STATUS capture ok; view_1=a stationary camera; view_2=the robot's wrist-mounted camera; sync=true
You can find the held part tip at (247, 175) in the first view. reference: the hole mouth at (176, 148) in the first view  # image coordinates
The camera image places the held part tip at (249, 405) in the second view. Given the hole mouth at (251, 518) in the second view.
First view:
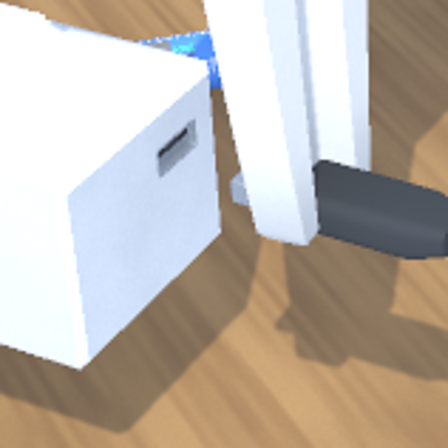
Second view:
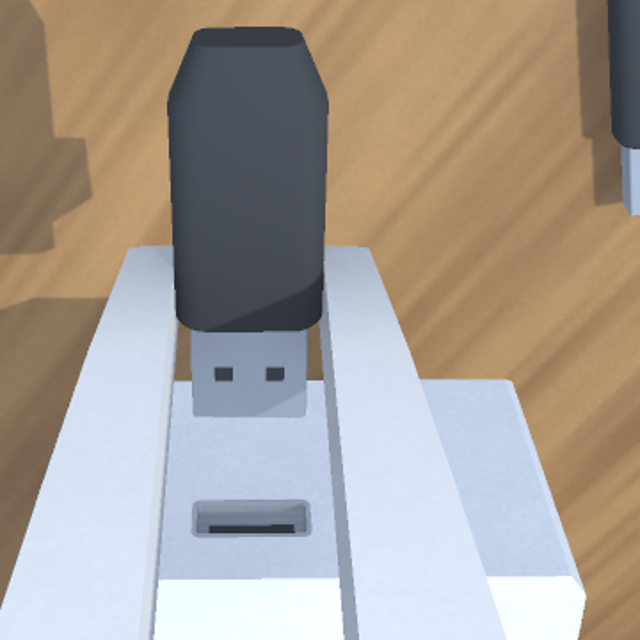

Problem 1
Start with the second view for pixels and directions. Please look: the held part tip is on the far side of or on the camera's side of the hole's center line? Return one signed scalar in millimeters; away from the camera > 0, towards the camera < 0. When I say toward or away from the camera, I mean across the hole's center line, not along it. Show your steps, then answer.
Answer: The second view: tip at (249, 405), hole at (251, 518)
The first view: tip at (247, 175), hole at (176, 148)
Let g be the gap along the axis, d the offset away from the second view's camera, and s the offset to the right in the second view
s ≈ -0.2 mm
In the second view it looks 11.8 mm out along the axis: 0.73 g + 0.68 d = 11.8
In the first view it looks 1.2 mm across the axis (down is positive): 0.82 d + 0.58 s = 1.2
Solving: g = 14.7 mm, d = 1.6 mm
Answer: +1.6
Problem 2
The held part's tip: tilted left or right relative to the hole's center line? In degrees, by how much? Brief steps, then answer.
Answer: Tip at (249, 405)
30 mm back along its center line: (248, 153)
If it were straight, that would be at (249, 153)
The difference has a component of 1.1 px left
At about 10.48 px/mm, that's 1.1 / 10.48 = 0.1 mm
Its rear end leans asin(0.1 / 30) = 0° that way
Answer: 0°
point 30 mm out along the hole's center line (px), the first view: (321, 188)
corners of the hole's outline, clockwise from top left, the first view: (157, 152), (193, 121), (195, 144), (160, 175)
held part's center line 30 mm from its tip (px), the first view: (395, 217)
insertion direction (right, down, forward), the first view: [-0.90, -0.30, 0.31]
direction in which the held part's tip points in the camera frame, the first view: [-0.90, -0.30, 0.31]
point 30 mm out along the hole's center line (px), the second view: (251, 292)
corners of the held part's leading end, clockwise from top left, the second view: (194, 392), (304, 392), (306, 417), (192, 418)
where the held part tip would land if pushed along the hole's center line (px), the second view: (249, 507)
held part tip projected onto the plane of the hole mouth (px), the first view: (178, 155)
